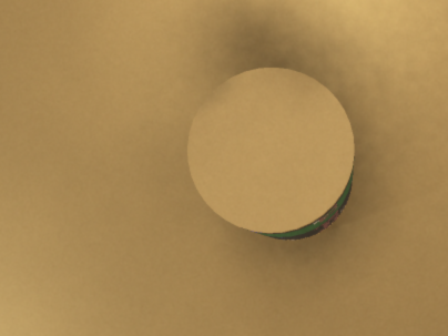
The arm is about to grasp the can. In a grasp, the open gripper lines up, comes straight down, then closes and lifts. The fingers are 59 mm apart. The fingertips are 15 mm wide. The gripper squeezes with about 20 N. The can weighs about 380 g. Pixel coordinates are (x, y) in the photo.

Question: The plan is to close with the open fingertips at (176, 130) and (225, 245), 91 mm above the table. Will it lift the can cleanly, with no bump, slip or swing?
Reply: No
